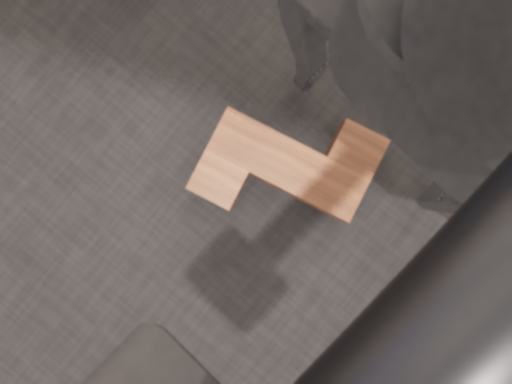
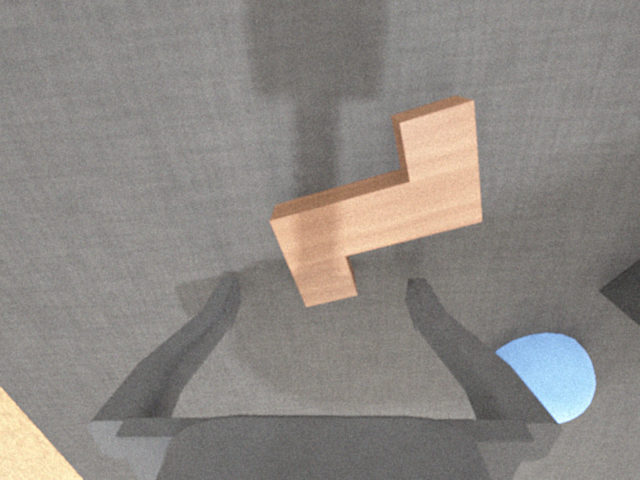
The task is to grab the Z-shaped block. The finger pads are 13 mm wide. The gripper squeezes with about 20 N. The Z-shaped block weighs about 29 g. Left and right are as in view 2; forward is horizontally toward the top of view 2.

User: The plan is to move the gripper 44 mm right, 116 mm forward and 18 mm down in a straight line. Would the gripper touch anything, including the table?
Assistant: Yes
